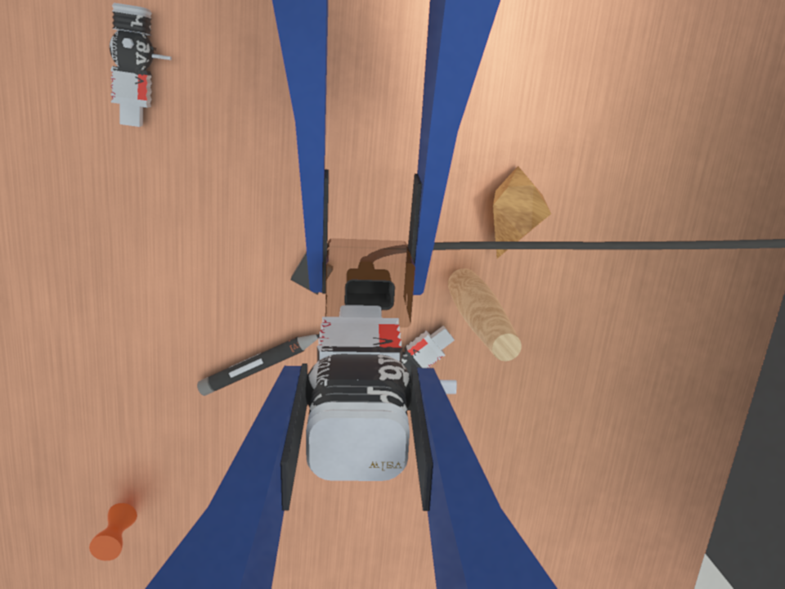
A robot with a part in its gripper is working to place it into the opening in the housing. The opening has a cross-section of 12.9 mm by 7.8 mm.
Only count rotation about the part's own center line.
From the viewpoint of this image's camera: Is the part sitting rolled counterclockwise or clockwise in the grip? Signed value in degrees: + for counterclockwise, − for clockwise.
0.0
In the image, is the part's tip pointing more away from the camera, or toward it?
Away
